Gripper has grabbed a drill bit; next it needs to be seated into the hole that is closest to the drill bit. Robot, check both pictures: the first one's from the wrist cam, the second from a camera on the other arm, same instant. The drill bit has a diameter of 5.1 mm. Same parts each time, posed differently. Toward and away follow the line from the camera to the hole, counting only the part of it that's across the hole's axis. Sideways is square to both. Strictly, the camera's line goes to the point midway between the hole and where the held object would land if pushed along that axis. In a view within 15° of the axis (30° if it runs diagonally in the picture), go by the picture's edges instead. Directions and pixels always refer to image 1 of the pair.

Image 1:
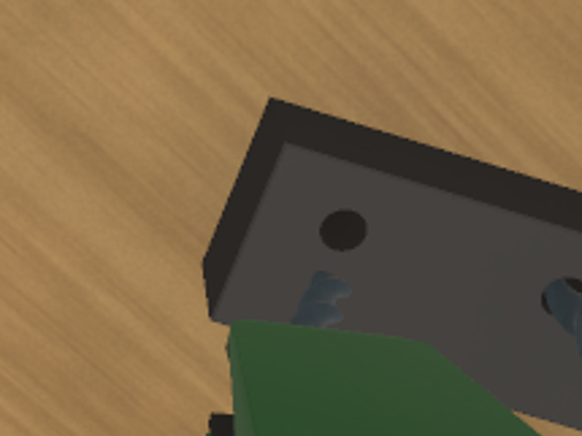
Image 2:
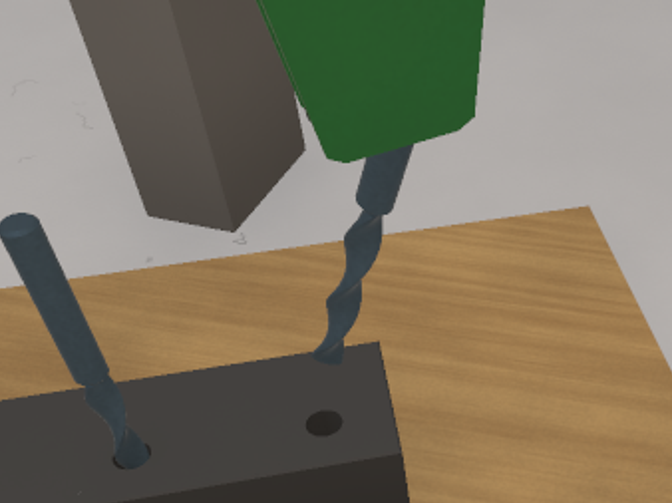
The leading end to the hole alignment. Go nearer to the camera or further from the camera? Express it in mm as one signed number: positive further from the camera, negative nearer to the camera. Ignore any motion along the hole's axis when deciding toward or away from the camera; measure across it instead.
-0.4

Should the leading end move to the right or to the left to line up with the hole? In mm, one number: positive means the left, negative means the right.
-3.6

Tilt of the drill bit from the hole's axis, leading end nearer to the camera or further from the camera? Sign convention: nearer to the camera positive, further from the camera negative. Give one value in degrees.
-20

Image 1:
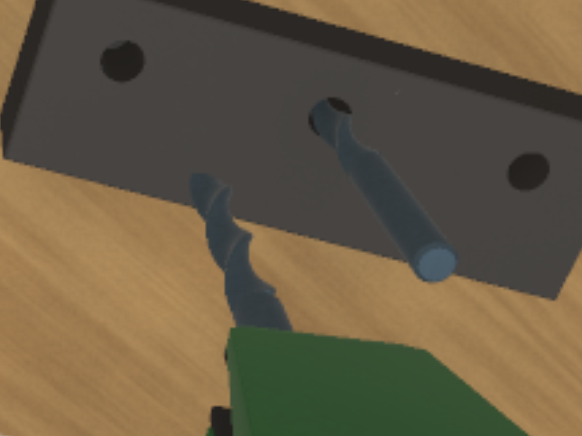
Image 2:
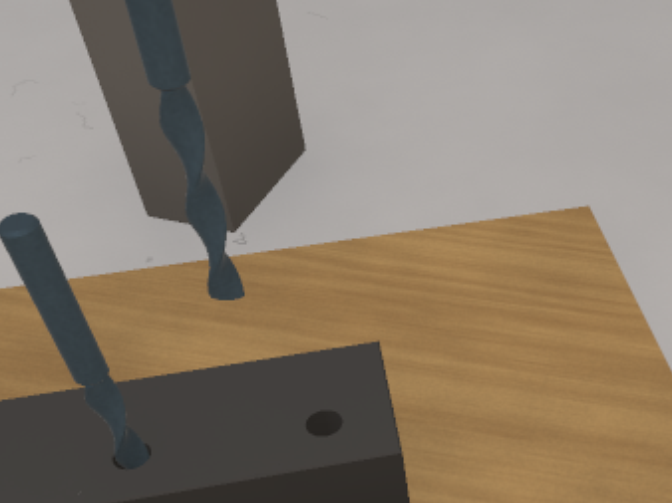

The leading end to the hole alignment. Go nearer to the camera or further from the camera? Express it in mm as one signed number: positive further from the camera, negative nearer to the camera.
-10.0

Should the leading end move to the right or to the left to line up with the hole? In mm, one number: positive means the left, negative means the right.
4.4

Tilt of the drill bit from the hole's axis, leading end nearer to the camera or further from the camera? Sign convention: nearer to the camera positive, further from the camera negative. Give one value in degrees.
-2

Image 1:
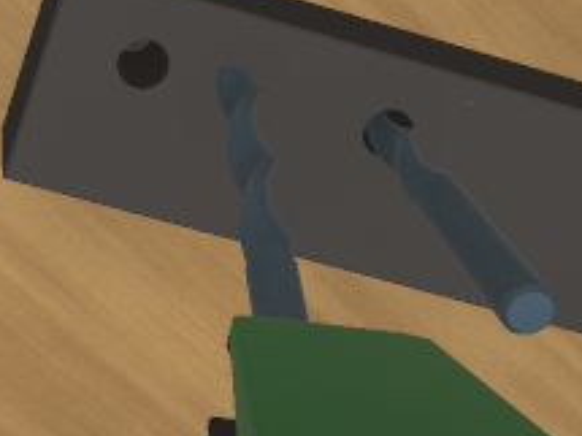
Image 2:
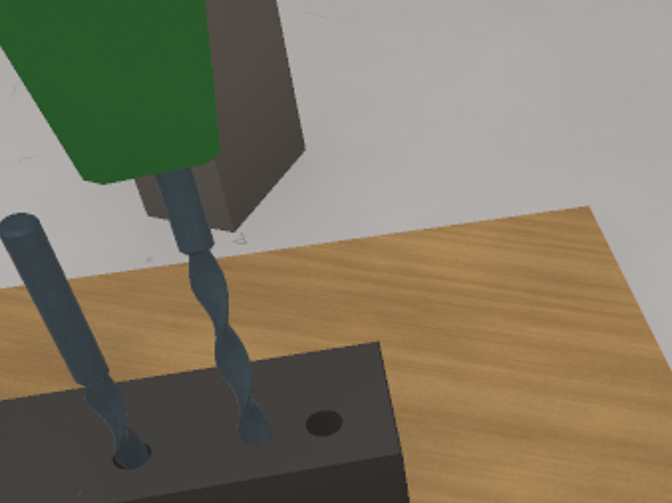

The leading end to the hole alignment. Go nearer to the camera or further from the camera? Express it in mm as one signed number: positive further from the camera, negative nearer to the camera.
-6.1

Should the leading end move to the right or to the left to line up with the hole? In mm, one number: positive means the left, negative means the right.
9.3

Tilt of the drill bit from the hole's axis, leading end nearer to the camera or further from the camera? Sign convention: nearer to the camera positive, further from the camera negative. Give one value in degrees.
14
